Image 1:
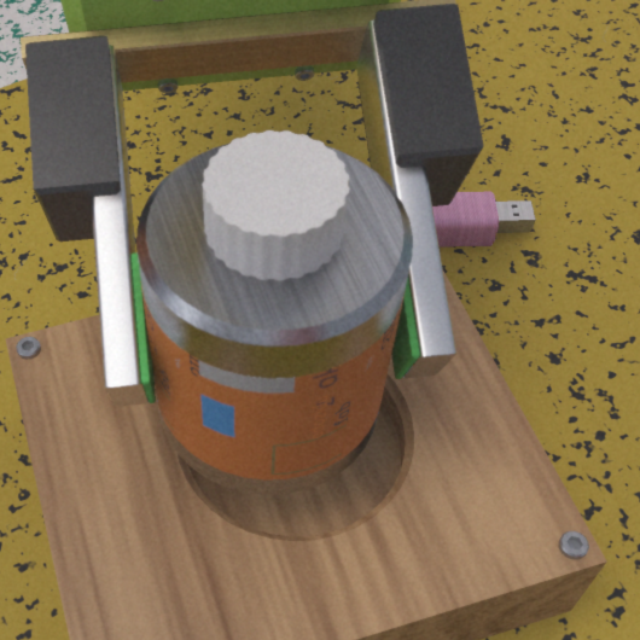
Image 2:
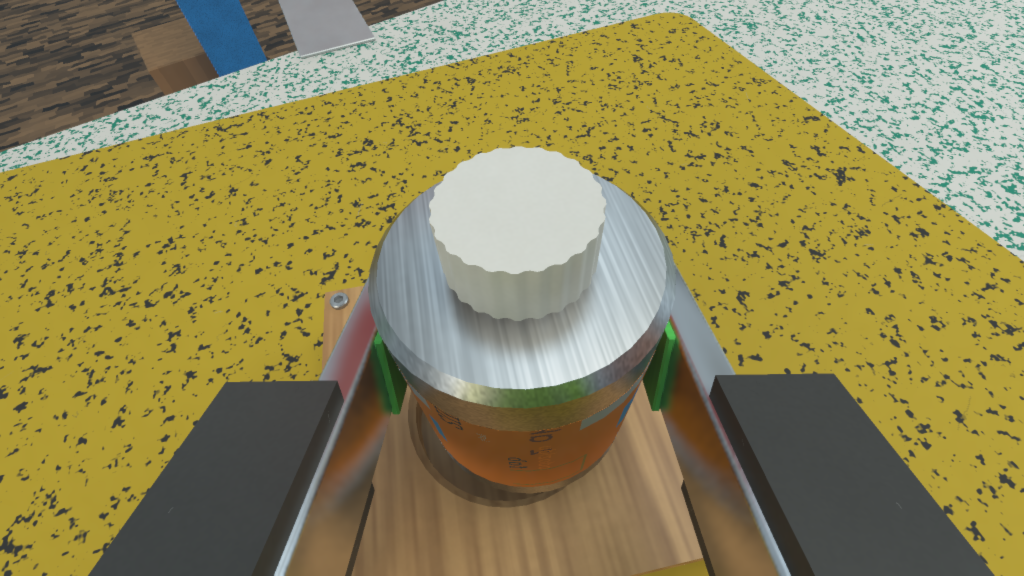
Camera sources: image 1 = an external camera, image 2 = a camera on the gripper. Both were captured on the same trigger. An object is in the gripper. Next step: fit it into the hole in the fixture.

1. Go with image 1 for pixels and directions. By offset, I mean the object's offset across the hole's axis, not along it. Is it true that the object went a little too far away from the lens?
Yes

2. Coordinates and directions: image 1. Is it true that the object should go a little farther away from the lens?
No

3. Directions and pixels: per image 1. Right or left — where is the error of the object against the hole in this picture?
Left

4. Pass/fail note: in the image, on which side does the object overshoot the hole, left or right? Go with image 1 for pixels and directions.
Left
